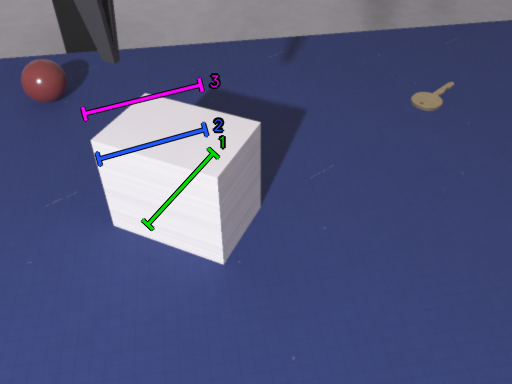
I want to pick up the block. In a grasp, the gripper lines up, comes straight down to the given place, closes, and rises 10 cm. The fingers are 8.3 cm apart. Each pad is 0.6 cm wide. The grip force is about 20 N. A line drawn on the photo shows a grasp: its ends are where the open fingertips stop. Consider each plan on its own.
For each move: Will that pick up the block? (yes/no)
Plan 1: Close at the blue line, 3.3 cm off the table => no
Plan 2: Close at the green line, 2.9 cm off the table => yes
